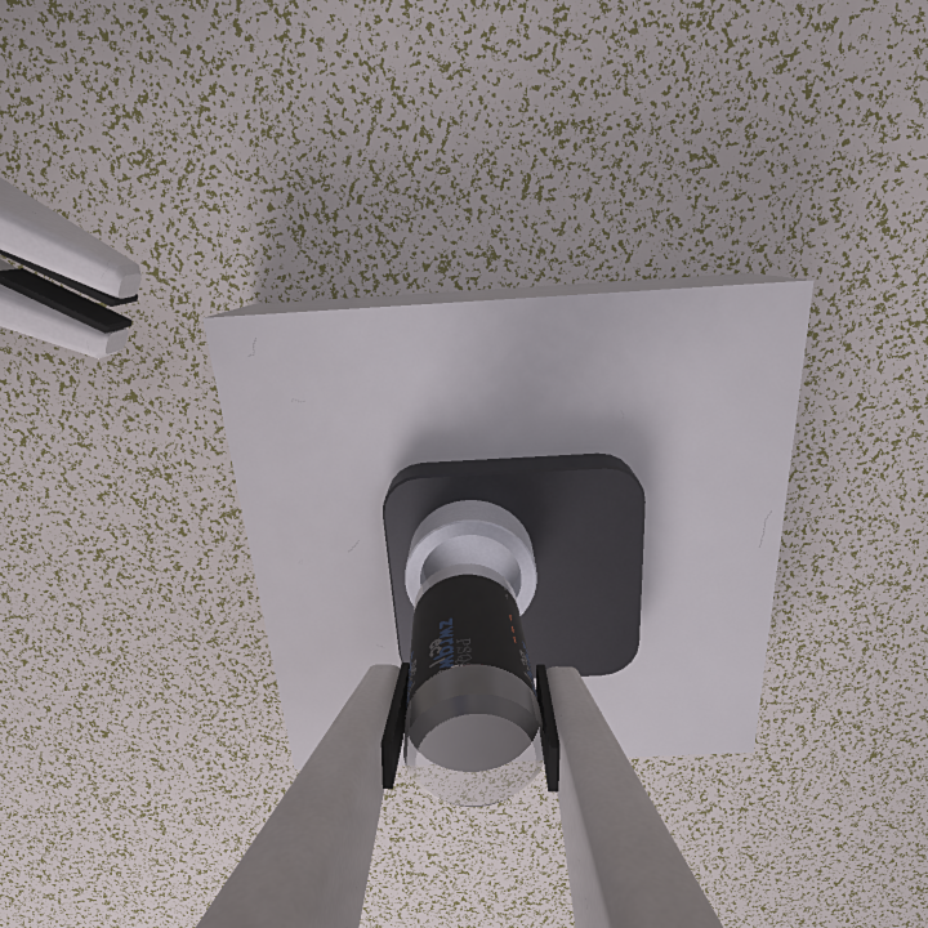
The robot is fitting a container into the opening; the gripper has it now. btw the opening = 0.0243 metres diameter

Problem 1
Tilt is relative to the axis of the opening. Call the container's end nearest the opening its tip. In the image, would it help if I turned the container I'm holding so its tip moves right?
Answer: Yes

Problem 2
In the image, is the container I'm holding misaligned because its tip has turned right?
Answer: No

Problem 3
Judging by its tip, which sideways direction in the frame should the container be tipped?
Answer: Right

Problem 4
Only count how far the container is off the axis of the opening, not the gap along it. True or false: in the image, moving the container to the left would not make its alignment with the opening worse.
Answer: False

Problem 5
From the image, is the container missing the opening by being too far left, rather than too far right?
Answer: Yes

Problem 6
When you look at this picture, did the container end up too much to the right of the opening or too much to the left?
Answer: left
